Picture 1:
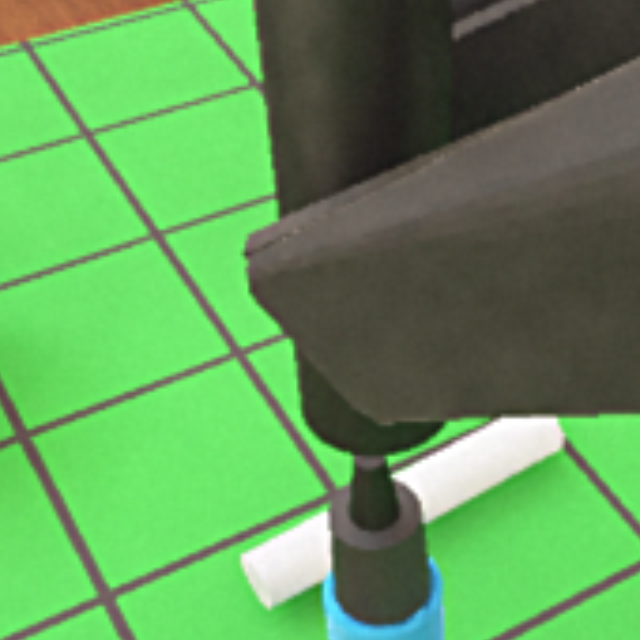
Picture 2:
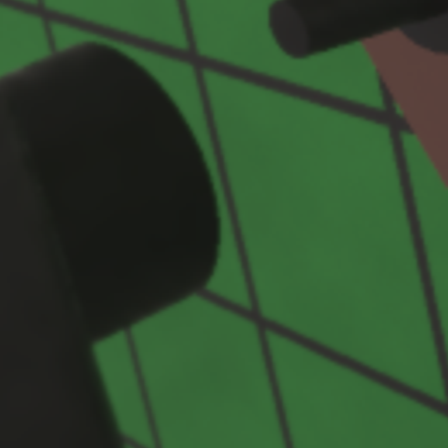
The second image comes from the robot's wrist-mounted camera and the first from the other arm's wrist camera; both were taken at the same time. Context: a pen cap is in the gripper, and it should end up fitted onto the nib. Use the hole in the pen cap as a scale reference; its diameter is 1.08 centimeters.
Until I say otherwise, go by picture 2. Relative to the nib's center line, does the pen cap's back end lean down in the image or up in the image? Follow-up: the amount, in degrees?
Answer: Up, 1°

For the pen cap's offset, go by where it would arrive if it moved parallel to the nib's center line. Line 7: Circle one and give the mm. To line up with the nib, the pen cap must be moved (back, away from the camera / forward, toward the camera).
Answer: Forward, toward the camera, 1.4 mm

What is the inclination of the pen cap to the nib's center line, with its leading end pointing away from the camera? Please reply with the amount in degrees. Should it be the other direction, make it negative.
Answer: 3
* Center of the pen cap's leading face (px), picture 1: (377, 404)
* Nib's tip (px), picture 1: (369, 456)
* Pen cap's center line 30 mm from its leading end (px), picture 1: (359, 103)
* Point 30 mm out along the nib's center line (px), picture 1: (342, 203)
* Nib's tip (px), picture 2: (288, 30)
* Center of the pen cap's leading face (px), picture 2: (135, 167)
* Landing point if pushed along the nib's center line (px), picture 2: (300, 88)
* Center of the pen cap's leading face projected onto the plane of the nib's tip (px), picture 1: (384, 478)

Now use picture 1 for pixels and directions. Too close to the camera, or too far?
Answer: Too close.

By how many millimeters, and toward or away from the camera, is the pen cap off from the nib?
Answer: 3.0 mm toward the camera.

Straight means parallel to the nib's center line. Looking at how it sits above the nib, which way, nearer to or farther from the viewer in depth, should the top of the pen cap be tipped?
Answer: Toward the viewer
